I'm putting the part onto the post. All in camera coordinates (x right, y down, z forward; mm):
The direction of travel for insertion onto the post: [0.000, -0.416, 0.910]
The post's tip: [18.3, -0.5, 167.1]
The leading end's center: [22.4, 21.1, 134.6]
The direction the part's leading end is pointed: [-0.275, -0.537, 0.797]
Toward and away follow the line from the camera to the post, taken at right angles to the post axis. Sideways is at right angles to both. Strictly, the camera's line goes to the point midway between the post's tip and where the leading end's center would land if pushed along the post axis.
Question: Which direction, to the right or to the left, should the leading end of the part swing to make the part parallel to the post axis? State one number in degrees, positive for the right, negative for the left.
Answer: 12.8
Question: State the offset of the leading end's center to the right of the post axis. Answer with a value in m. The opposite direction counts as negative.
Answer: 0.0022
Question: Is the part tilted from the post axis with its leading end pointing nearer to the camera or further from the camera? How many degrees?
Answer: Nearer, 13.4°
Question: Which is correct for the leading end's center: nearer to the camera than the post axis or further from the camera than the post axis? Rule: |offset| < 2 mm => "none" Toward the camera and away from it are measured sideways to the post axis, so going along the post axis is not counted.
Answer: Further
